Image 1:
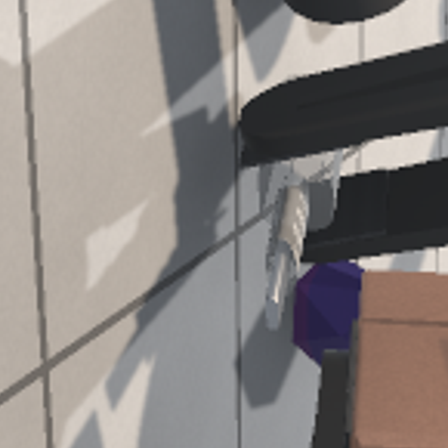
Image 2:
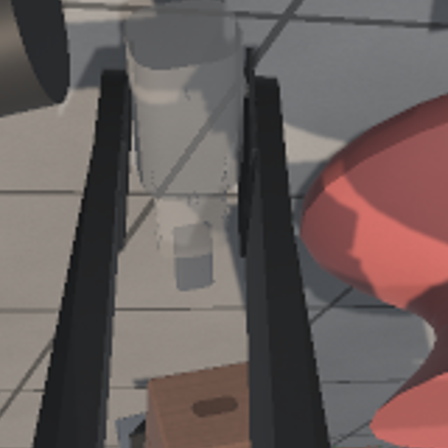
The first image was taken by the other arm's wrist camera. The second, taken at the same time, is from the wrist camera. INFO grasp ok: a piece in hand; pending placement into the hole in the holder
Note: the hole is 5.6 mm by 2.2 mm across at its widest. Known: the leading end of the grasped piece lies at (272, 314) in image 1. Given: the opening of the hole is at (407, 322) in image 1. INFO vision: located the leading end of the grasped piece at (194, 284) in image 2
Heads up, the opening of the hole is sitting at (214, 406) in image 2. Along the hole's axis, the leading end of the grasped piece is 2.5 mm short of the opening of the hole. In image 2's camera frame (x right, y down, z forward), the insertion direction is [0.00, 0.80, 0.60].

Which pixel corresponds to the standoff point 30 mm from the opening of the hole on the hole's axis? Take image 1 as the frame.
(409, 191)

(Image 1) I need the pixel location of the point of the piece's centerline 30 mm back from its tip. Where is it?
(300, 171)

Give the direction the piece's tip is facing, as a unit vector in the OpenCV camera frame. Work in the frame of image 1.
[-0.11, 0.60, -0.79]

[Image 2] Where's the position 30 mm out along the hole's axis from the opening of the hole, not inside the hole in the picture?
(232, 243)

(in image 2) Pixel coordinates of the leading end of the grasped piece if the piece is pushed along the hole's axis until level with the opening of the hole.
(193, 296)

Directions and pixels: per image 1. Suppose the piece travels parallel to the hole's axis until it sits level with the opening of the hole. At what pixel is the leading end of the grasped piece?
(270, 326)

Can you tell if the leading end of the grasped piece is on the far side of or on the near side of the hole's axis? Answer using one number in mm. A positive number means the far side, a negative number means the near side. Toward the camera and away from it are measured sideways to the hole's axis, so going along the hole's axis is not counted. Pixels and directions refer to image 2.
15

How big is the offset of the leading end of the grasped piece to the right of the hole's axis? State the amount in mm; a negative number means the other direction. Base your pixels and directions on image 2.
-4

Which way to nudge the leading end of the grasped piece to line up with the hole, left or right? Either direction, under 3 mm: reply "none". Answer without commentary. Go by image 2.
Right

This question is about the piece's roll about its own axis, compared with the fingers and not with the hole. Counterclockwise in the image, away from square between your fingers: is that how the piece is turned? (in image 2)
Yes

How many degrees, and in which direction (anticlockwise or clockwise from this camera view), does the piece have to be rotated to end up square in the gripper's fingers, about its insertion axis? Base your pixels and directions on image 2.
13°, clockwise

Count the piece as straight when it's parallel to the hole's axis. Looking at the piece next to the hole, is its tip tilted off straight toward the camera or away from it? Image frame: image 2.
Its tip is tilted off away from the camera.

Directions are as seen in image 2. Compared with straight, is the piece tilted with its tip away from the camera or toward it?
It's tilted with its tip away from the camera.

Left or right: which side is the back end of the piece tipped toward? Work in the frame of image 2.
Left

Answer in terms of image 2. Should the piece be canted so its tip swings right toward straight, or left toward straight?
Left

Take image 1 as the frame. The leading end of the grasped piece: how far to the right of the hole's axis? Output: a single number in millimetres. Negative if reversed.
-16
